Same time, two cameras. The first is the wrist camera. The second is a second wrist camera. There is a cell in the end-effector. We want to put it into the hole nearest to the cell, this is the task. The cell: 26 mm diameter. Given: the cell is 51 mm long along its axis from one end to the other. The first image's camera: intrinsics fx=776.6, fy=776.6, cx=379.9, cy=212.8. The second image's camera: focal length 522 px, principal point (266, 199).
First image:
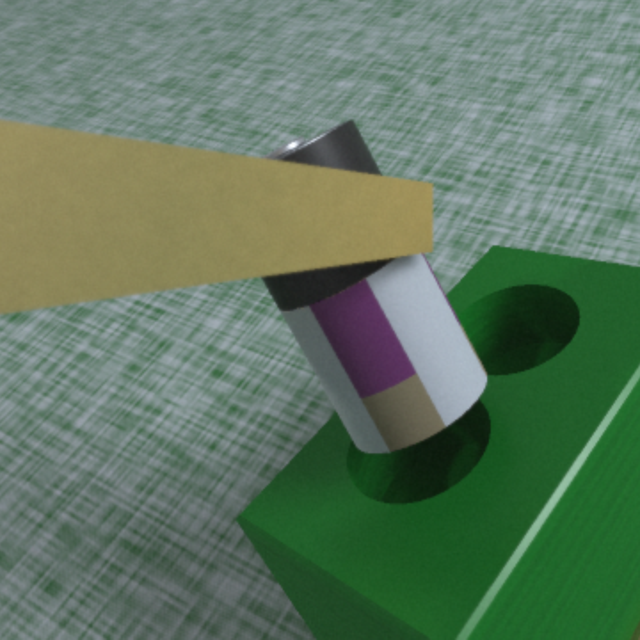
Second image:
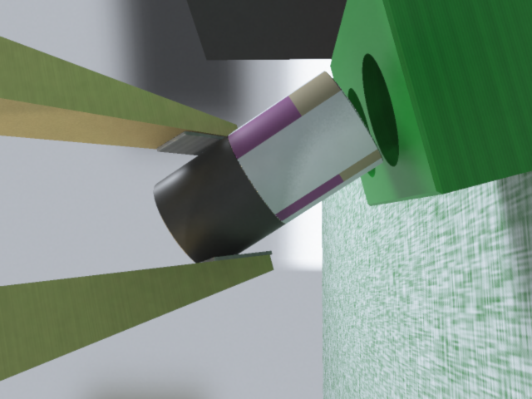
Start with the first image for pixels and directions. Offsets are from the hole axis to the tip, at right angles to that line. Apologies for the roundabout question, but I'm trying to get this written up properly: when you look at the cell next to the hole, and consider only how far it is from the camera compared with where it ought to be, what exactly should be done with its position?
Move it closer to the camera
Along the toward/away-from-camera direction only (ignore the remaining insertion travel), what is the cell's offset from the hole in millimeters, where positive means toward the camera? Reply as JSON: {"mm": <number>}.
{"mm": -0.9}
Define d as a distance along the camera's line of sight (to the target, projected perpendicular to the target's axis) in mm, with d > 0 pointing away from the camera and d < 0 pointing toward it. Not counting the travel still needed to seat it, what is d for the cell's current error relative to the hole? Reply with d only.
0.9
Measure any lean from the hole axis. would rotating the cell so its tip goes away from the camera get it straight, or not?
yes
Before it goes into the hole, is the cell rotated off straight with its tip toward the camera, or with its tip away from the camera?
It's rotated with its tip toward the camera.
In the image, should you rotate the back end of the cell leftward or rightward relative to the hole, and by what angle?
Rightward, 3°
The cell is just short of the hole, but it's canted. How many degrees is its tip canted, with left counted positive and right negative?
-3°
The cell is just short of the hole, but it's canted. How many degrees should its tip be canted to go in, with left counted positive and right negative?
+3°
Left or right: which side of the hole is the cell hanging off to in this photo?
right
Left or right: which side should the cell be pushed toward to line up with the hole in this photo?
left
